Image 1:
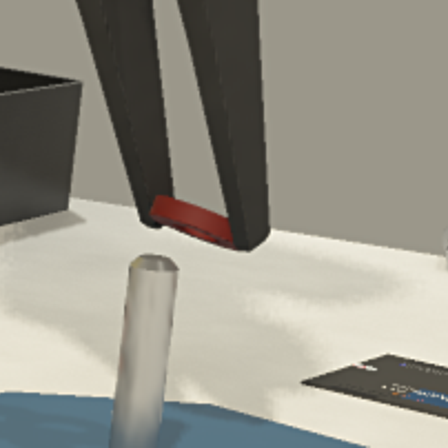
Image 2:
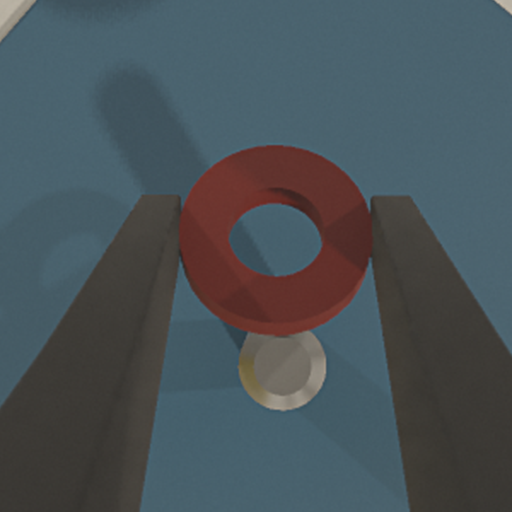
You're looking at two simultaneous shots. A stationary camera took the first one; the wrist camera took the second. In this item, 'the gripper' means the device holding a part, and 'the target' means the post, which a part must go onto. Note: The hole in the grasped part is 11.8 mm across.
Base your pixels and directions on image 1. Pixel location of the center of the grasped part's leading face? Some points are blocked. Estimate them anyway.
[196, 233]

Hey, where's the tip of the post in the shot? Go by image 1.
[155, 257]

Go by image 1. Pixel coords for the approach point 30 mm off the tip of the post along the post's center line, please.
[170, 127]

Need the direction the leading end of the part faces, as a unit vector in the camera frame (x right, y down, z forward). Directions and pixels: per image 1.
[-0.34, 0.90, -0.26]

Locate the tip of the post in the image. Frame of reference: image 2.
[282, 366]

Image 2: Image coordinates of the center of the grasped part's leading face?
[274, 246]

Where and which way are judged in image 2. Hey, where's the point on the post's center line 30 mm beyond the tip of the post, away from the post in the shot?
[286, 383]

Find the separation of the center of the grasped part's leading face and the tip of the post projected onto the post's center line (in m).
0.004 m

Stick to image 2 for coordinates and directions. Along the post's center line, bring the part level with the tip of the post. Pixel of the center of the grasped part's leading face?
[274, 247]

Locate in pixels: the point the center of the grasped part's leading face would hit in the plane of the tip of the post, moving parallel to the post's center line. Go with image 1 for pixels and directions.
[194, 251]

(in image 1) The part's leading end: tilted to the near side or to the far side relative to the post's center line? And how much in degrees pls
Near side, 15.8 deg

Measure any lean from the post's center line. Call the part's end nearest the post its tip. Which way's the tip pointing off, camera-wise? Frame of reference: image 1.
Toward the camera.

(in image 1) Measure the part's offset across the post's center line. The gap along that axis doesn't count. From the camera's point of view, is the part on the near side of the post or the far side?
The far side.

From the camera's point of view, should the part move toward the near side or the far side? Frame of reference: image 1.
Toward the near side.

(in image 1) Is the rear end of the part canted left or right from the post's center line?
Right

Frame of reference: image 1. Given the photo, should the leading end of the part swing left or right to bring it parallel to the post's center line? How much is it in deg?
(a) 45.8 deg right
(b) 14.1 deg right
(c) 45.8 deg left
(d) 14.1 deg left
b
